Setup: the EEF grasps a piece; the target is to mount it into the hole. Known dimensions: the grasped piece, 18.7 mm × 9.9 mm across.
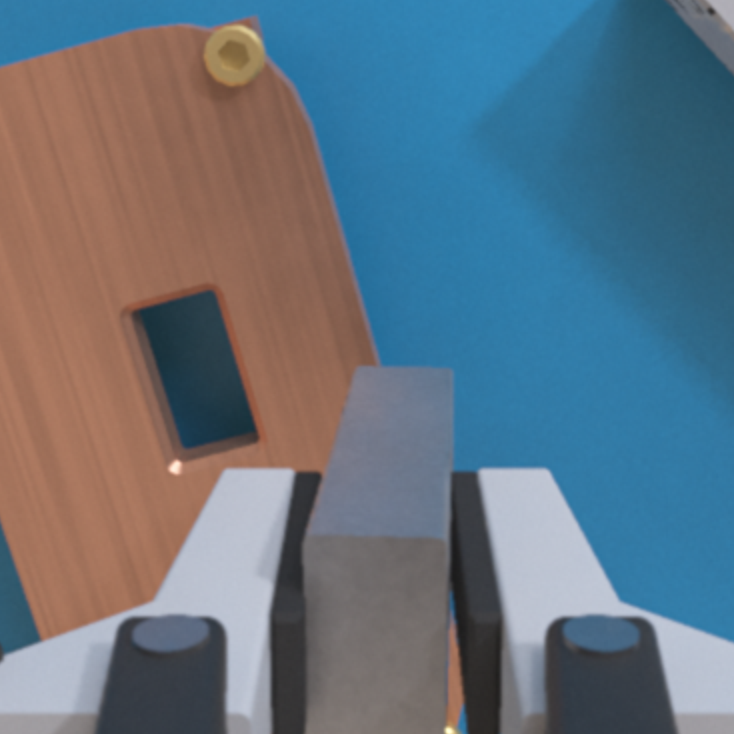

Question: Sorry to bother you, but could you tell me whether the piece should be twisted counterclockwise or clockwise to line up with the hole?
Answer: Counterclockwise

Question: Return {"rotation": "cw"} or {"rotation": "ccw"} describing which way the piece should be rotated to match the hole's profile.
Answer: {"rotation": "ccw"}

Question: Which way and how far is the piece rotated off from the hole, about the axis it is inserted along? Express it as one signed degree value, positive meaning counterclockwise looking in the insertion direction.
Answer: -15°

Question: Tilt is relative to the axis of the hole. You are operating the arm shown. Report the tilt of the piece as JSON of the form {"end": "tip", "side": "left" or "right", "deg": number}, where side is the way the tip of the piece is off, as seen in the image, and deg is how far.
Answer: {"end": "tip", "side": "right", "deg": 3}

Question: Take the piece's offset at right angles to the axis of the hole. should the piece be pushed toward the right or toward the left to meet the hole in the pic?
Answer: toward the left

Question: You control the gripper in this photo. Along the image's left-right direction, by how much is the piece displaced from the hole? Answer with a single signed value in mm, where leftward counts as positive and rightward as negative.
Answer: -23.5 mm
